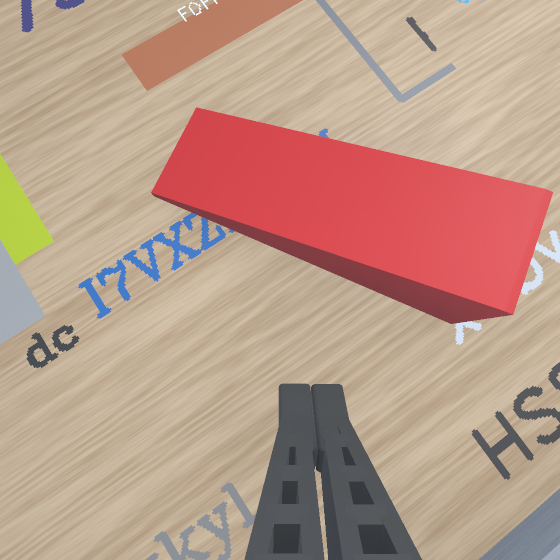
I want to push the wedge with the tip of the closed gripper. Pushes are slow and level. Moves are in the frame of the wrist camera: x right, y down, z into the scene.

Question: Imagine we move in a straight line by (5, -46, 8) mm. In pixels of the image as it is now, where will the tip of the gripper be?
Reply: (325, 224)

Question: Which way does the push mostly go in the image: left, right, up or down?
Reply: up

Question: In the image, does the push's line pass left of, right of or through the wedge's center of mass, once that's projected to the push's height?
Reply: Left of it

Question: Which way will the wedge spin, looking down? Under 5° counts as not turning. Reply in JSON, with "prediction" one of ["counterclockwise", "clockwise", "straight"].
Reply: {"prediction": "clockwise"}

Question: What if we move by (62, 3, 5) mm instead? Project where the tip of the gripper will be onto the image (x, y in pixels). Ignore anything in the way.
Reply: (533, 400)

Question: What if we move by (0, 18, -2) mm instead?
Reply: (310, 466)

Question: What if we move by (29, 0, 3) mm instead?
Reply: (415, 391)
